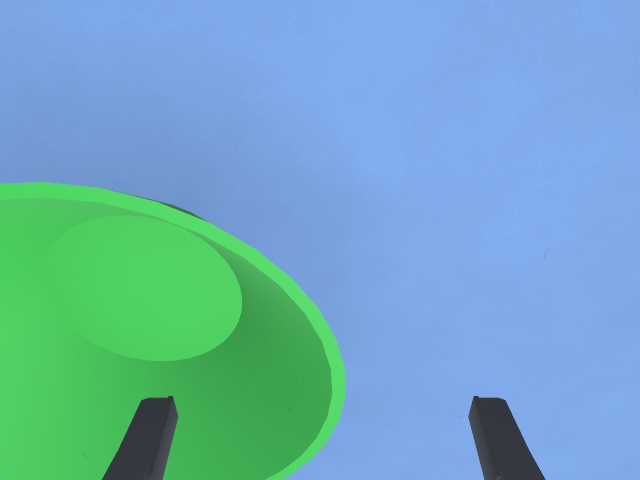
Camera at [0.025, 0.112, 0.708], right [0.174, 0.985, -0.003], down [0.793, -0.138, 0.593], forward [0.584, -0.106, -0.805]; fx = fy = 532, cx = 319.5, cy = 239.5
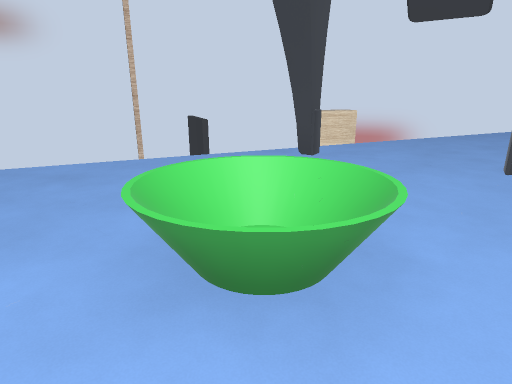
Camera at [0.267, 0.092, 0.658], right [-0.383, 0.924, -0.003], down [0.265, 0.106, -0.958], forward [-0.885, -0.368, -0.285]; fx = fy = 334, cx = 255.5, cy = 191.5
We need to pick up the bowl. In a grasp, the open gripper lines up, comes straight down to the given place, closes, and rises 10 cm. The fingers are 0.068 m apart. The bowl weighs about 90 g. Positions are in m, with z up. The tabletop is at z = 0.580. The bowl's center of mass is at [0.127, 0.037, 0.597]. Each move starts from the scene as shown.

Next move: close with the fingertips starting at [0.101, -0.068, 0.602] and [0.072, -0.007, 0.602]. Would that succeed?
No

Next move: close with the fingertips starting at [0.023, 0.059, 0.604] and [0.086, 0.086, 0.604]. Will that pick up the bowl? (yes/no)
no
